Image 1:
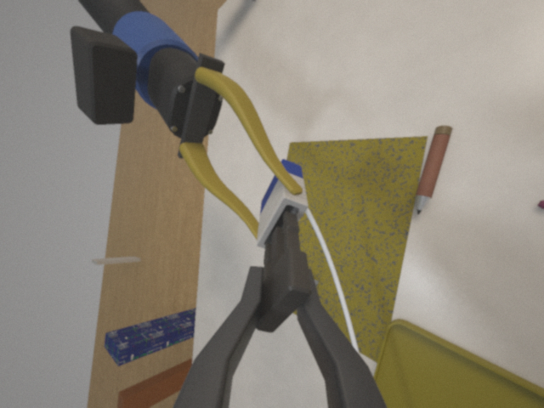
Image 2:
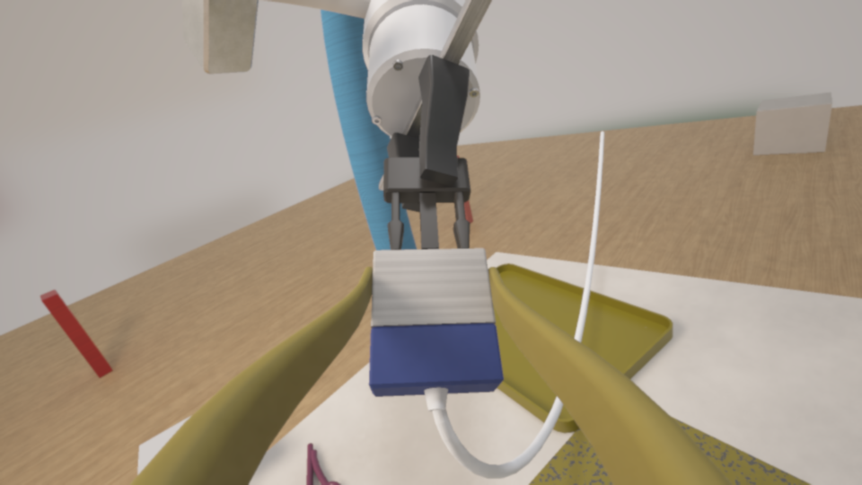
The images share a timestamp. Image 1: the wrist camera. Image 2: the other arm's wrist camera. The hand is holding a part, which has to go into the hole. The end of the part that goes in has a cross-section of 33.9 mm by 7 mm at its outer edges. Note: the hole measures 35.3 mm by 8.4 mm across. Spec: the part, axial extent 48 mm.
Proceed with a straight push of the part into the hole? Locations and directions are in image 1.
Yes. It's lined up and straight, so slide it straight in.
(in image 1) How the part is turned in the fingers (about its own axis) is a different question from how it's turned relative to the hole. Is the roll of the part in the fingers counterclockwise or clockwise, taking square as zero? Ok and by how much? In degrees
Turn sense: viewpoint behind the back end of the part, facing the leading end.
21° clockwise
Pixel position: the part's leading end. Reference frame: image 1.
(280, 231)
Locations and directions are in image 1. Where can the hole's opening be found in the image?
(280, 227)
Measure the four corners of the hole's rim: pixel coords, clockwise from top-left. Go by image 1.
(286, 203), (300, 208), (275, 248), (262, 244)
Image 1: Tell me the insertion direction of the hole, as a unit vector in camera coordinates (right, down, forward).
[0.03, -0.60, 0.80]
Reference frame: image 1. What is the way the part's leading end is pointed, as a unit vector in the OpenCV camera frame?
[0.02, -0.60, 0.80]
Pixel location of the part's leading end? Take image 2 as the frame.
(430, 253)
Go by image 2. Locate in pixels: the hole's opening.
(429, 259)
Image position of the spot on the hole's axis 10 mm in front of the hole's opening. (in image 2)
(428, 237)
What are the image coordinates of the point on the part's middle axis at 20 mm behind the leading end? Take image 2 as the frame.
(428, 212)
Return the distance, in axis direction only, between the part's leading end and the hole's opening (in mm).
2.5
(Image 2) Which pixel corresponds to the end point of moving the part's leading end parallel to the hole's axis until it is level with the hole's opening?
(430, 258)
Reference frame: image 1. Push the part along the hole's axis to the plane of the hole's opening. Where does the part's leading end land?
(280, 228)
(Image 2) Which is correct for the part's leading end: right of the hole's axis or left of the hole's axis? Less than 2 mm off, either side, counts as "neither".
neither
